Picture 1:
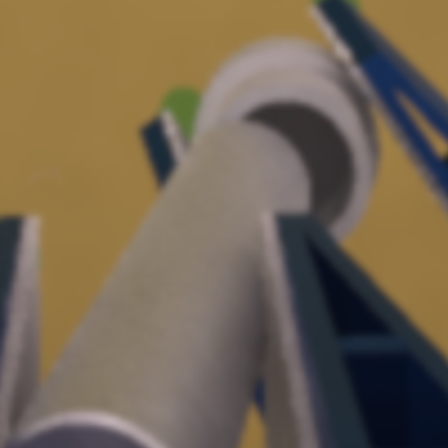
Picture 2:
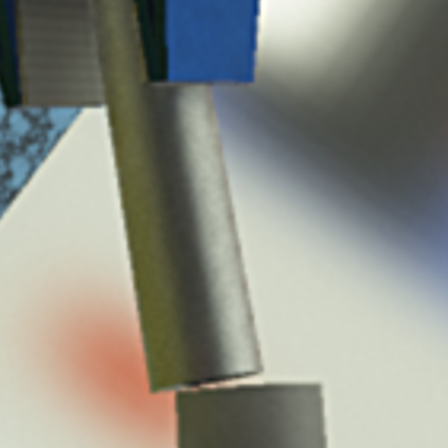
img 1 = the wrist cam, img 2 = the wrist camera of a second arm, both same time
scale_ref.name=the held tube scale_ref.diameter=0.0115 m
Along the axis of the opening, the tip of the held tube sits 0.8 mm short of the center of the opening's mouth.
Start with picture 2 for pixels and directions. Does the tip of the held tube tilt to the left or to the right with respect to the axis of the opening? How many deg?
6.9 degrees right
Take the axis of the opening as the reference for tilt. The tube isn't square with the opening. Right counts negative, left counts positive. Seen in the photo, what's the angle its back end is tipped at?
6.9°
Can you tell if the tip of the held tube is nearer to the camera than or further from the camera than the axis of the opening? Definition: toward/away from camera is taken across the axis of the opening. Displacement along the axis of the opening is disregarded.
further
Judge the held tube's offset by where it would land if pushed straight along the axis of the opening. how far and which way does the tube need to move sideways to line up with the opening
4 mm right
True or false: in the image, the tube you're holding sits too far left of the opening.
True
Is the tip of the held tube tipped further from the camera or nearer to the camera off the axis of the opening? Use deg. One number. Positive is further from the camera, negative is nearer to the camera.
-0.3
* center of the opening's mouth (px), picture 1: [287, 171]
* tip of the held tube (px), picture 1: [242, 190]
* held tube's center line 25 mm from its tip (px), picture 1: [202, 281]
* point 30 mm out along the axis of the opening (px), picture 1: [291, 250]
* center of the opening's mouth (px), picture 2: [248, 388]
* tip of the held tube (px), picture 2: [207, 382]
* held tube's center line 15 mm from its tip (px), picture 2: [181, 233]
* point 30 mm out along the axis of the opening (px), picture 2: [229, 95]
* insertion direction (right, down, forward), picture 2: [0.06, 0.94, -0.34]
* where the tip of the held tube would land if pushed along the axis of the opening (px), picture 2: [207, 391]
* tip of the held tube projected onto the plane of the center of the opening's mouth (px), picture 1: [243, 188]
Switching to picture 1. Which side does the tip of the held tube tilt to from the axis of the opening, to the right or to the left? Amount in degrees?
5.7 degrees right
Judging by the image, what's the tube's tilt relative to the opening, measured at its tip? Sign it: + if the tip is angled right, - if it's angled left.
5.7°
